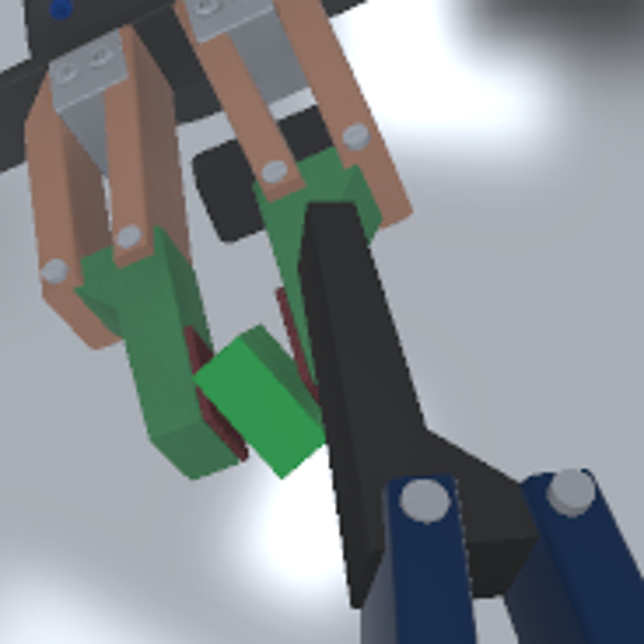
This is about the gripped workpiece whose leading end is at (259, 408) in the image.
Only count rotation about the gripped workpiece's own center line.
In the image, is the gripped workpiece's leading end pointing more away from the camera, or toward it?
toward
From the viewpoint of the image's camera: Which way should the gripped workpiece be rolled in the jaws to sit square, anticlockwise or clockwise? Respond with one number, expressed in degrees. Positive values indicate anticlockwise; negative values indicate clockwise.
-20
